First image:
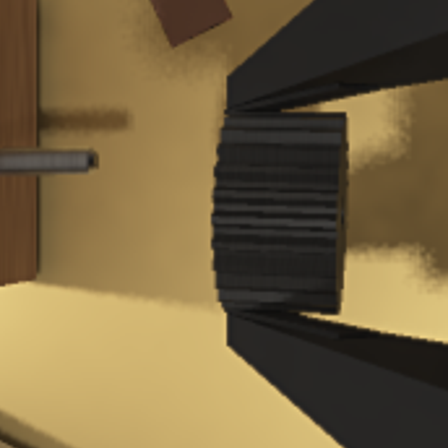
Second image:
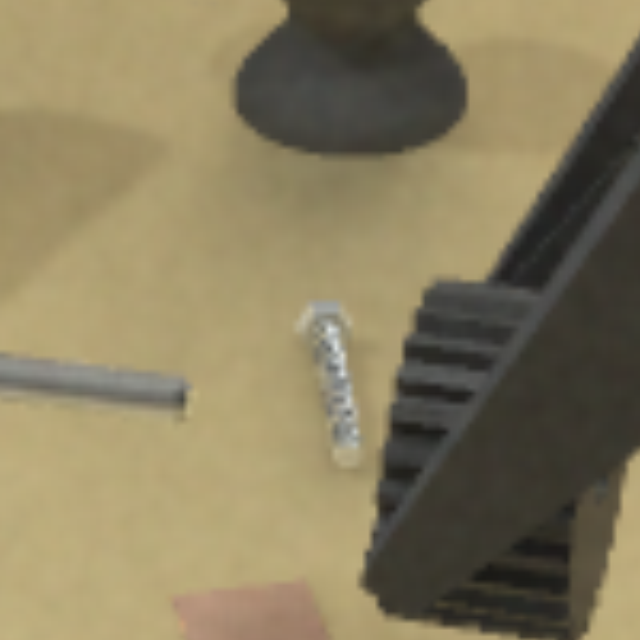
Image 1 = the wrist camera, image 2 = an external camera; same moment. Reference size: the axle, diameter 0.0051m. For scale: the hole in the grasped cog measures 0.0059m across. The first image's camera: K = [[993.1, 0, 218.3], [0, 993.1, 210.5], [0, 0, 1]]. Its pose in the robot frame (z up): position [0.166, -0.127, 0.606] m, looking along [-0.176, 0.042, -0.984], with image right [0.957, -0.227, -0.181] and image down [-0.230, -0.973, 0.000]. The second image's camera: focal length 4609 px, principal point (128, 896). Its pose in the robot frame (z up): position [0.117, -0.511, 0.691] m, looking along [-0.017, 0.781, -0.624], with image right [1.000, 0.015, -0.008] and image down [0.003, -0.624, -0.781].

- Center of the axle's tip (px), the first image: (96, 160)
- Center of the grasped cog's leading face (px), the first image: (229, 209)
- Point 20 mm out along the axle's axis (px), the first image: (204, 159)
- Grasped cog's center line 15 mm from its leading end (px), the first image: (315, 212)
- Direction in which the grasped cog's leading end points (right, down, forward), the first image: [-0.98, -0.03, 0.18]
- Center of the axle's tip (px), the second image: (190, 401)
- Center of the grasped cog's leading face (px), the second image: (412, 447)
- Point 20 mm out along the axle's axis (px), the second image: (379, 426)
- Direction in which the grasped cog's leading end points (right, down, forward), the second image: [-0.96, -0.17, 0.22]
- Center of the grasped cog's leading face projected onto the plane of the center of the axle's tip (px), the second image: (169, 415)
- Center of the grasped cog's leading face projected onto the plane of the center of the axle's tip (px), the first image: (90, 210)
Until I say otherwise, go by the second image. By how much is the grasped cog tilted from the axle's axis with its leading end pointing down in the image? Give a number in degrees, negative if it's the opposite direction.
-1
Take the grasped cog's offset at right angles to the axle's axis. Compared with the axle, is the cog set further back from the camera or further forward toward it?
Further forward
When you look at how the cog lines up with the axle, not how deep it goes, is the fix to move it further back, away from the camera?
Yes
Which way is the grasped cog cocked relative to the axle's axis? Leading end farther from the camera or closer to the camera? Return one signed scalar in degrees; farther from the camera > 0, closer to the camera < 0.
1
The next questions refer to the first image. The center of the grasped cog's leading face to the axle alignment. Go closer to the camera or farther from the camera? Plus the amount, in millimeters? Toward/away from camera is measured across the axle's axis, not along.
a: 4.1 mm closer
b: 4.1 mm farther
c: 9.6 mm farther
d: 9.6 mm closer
b
